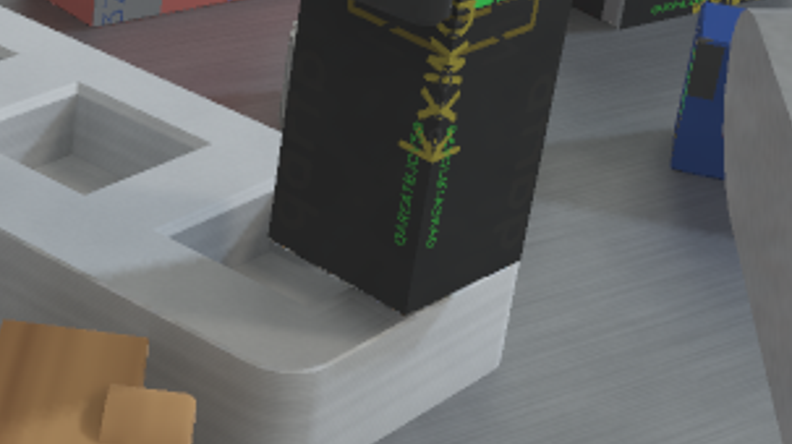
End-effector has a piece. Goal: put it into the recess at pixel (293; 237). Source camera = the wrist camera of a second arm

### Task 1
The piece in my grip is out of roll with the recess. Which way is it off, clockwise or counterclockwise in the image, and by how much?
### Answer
Clockwise, by 4°.
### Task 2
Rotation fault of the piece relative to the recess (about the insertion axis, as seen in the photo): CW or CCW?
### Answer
CW
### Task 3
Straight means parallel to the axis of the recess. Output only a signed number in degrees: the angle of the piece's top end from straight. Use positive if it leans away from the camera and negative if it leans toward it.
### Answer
-2
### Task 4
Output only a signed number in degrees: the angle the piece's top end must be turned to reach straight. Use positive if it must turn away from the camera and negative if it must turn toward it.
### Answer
2
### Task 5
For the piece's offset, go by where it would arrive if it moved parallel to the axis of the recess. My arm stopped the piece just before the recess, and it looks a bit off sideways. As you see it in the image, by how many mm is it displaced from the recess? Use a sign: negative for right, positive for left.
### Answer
-13.3 mm
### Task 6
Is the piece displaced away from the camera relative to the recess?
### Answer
No
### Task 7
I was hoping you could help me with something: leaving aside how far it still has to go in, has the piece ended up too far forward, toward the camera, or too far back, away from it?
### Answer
forward
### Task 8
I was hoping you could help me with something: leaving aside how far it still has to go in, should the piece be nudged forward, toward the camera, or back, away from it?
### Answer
back
